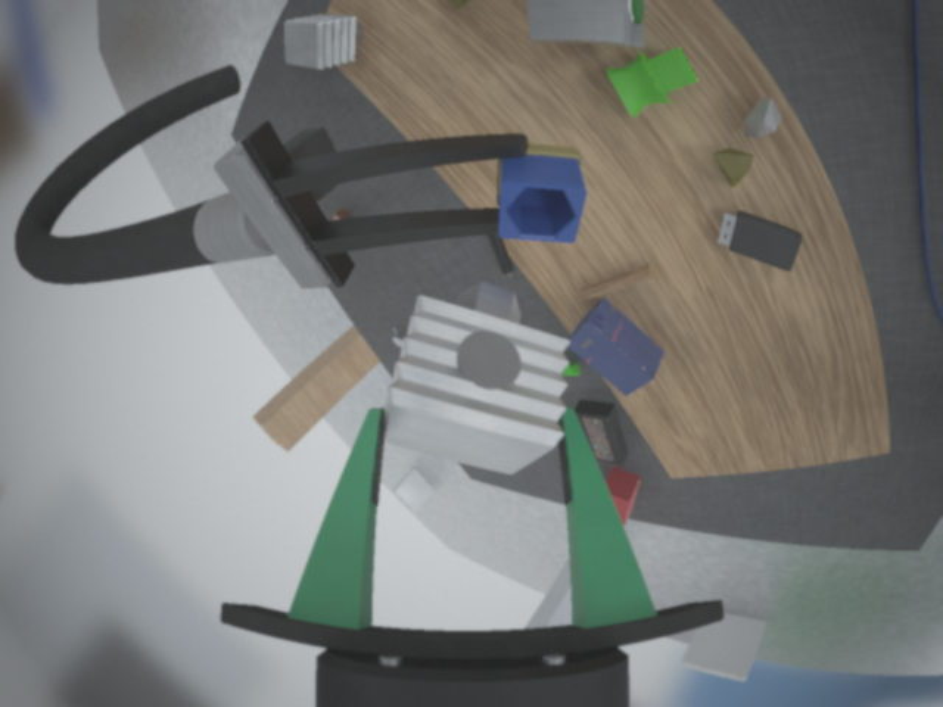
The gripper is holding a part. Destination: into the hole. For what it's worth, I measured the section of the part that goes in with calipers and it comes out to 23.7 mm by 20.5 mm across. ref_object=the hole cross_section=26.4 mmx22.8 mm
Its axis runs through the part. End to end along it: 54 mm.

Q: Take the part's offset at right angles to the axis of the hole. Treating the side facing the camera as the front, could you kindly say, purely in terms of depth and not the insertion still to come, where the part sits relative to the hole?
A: Behind it
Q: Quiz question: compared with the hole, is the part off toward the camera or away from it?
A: Away from it
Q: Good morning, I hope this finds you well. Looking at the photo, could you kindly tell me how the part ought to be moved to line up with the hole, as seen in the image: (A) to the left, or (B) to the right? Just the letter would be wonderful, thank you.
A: B
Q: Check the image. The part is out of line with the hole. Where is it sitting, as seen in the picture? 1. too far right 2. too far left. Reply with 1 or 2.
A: 2
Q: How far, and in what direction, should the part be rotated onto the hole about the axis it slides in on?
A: 14.2 degrees counterclockwise
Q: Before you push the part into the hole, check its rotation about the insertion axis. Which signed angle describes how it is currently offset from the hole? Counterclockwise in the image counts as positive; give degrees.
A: -14.2°
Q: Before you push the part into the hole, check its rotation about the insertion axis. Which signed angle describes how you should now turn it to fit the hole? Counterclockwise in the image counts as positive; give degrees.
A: +14.2°
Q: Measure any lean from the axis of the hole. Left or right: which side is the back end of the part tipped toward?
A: Left
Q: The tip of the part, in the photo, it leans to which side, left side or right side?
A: right
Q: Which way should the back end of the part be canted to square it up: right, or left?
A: It should be canted right.
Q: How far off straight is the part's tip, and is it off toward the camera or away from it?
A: 1.6°, away from the camera
